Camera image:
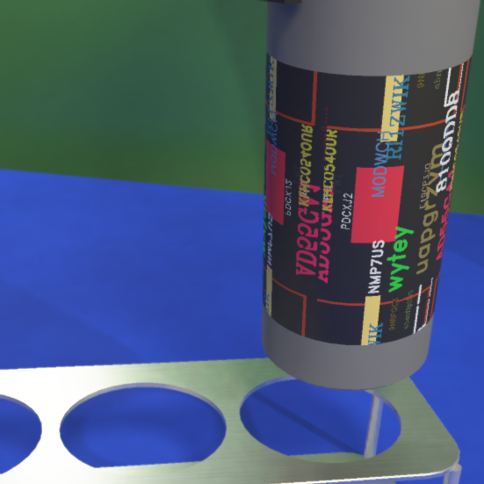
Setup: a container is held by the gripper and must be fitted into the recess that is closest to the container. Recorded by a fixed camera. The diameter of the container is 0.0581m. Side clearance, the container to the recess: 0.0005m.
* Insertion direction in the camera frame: [-0.03, 0.89, 0.46]

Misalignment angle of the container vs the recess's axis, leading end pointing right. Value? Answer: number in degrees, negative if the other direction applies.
2

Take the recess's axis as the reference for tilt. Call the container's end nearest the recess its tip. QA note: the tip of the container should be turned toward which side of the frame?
Left
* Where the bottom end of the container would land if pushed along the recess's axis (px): (335, 410)
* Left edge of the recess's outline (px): (240, 404)

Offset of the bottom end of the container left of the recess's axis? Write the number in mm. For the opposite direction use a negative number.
-5.6

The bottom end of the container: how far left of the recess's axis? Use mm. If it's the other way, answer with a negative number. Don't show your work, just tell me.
-5.6
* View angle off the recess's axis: 58°

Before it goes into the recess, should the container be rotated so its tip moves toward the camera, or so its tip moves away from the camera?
It should be rotated so its tip moves toward the camera.

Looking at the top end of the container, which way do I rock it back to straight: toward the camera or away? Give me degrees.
Away from the camera, 6°
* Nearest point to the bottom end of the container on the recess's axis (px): (326, 349)
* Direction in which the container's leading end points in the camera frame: [0.02, 0.84, 0.54]
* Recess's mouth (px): (319, 414)
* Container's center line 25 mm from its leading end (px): (348, 283)
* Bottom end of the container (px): (343, 345)
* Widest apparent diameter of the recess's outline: 163 px
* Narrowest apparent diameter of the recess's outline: 86 px

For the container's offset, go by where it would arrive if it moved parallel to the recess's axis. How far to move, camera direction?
4.7 mm toward the camera.
